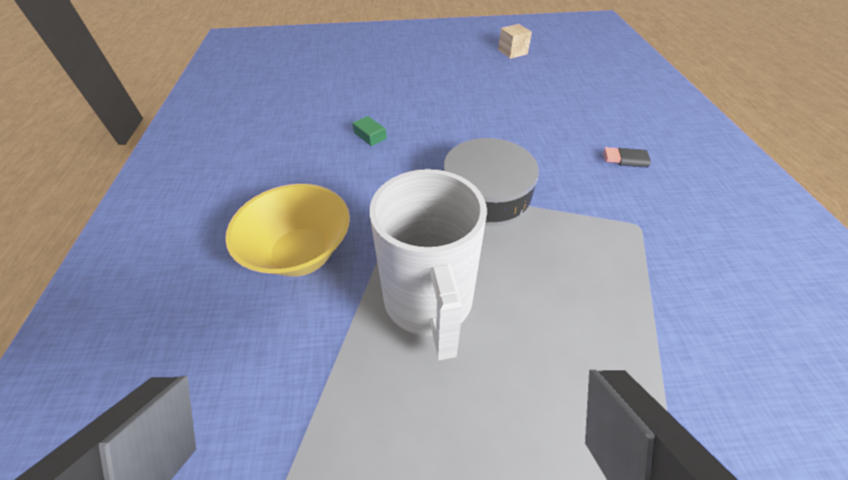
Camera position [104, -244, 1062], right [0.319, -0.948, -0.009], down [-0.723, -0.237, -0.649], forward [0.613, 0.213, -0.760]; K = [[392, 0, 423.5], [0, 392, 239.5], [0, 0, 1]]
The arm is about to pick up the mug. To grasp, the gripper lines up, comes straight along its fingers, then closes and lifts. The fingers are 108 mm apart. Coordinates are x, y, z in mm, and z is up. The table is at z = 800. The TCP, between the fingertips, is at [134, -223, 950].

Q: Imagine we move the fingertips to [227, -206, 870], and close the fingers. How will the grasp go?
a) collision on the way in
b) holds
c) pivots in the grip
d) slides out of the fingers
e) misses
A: b
